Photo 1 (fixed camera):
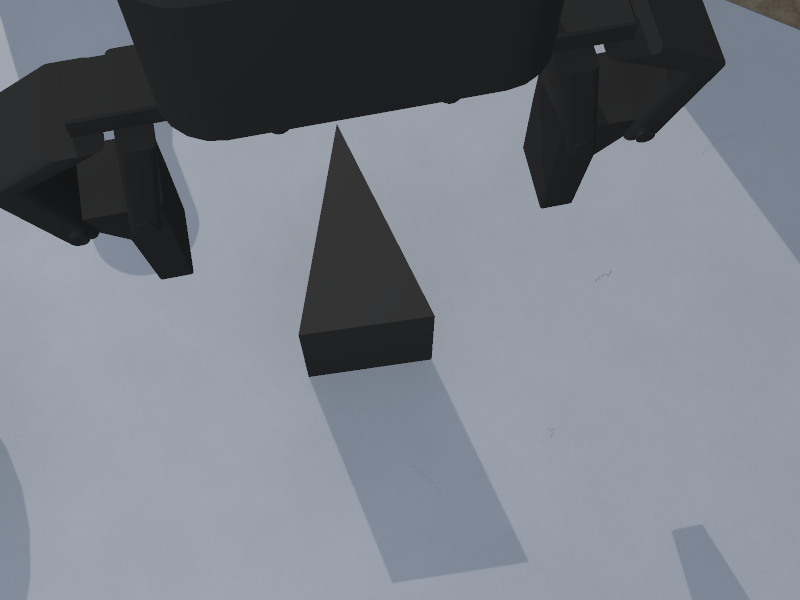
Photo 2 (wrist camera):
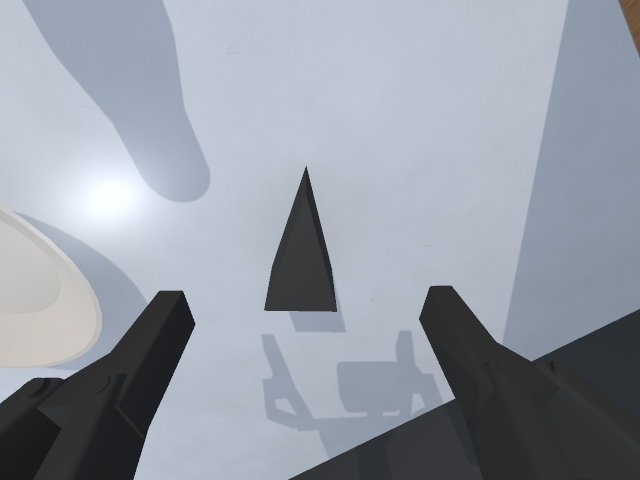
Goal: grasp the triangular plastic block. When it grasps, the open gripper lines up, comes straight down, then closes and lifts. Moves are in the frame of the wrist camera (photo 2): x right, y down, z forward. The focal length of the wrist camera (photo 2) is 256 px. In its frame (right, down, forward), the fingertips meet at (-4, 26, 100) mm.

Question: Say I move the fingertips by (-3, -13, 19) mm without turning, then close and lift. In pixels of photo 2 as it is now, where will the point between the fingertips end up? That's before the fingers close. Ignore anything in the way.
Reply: (304, 267)

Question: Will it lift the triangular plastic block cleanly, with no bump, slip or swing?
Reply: Yes.

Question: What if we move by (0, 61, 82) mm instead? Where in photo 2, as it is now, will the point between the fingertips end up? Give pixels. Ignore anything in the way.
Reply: (314, 361)

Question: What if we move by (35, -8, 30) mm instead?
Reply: (381, 275)

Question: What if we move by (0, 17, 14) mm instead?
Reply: (310, 337)

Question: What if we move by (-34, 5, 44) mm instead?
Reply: (252, 295)

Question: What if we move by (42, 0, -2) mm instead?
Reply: (417, 307)

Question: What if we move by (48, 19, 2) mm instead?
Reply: (429, 352)

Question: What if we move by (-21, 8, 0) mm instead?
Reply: (256, 325)

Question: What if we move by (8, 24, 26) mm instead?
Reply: (326, 341)
